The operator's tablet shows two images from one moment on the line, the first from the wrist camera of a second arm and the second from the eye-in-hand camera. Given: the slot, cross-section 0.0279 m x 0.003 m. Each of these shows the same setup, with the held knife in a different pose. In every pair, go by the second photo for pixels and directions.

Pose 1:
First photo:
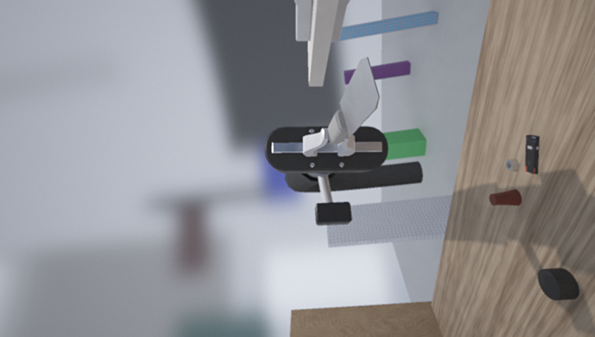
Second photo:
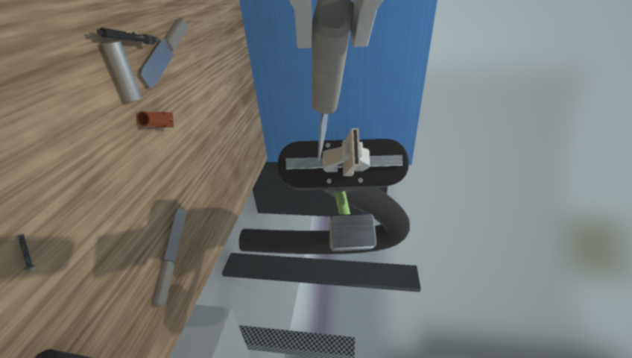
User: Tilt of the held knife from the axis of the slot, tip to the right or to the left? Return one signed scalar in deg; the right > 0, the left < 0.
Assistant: 0

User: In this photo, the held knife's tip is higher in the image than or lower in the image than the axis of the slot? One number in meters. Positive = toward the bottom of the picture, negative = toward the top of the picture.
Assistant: 0.0042
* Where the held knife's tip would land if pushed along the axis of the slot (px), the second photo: (321, 151)
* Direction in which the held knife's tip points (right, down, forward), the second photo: [-0.01, 0.24, 0.97]

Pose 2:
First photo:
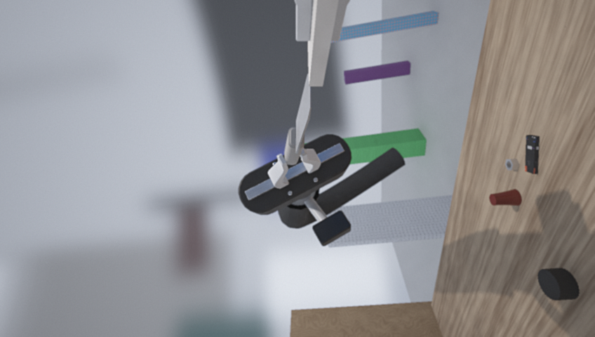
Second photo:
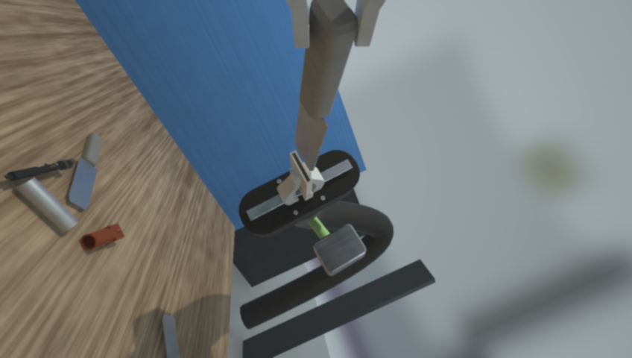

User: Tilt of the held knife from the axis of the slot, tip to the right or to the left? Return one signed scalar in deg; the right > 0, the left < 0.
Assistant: -4

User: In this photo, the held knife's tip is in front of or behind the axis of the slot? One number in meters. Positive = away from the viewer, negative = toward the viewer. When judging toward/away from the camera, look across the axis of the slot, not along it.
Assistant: -0.0021
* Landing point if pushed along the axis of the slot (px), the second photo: (303, 169)
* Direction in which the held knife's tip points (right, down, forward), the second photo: [-0.12, 0.31, 0.94]
